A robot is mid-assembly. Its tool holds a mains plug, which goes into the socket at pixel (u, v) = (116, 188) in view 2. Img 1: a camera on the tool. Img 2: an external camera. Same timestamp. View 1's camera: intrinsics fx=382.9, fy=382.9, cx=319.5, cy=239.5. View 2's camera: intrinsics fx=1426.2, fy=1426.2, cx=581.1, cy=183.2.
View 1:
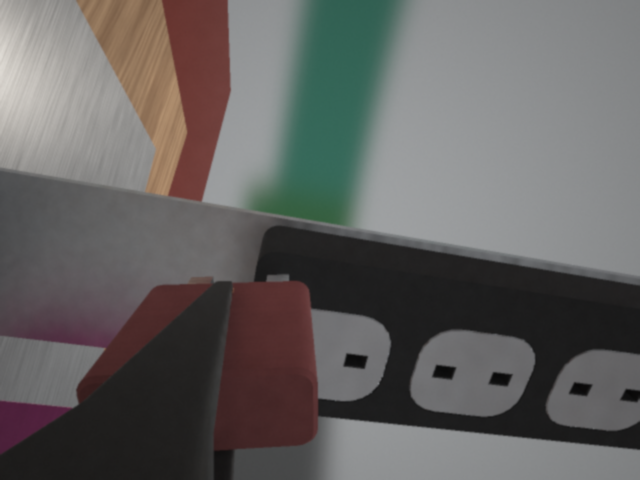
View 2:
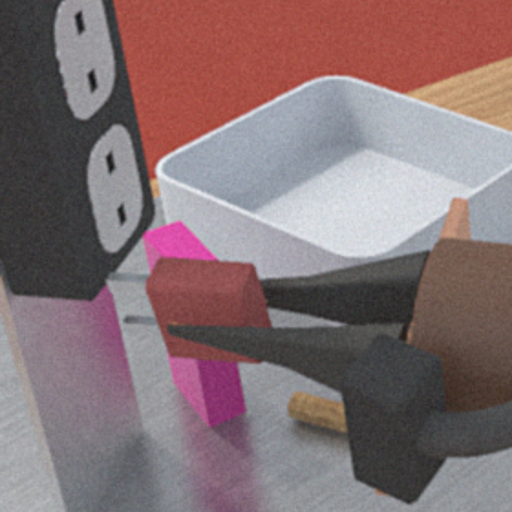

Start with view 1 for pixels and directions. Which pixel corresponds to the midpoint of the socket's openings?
(324, 357)
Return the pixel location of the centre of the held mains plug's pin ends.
(241, 281)
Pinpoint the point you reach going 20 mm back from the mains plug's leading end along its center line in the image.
(231, 315)
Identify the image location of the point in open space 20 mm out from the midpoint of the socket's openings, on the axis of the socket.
(330, 399)
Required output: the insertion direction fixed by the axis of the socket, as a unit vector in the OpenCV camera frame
[-0.07, -0.32, 0.94]
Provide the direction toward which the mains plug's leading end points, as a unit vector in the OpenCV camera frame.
[-0.07, -0.32, 0.94]
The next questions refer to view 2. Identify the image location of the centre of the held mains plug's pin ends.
(117, 303)
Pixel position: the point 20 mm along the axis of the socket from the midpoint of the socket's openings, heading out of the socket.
(168, 192)
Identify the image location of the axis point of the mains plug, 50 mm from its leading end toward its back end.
(250, 313)
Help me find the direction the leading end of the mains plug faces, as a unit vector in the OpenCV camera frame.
[-0.99, -0.06, 0.14]
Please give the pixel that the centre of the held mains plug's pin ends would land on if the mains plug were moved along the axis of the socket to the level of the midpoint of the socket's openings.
(100, 302)
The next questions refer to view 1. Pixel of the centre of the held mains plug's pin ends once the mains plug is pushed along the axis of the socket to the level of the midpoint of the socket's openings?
(243, 272)
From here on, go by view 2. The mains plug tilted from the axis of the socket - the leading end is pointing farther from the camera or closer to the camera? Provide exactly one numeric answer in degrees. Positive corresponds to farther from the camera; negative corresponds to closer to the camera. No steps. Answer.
0
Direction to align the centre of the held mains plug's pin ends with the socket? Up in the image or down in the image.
Up
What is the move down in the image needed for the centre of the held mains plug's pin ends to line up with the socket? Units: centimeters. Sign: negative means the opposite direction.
-4.12
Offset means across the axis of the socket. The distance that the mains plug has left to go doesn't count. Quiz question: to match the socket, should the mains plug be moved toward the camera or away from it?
Away from it
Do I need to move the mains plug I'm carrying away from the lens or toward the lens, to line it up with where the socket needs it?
I need to move it away from the lens.
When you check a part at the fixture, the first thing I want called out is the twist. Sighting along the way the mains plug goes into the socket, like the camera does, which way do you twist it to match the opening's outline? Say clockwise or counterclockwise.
clockwise
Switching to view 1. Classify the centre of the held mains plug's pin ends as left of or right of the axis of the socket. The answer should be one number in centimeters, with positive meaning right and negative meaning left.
-2.72
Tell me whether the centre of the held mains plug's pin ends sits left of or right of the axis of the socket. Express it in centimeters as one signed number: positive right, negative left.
-2.72
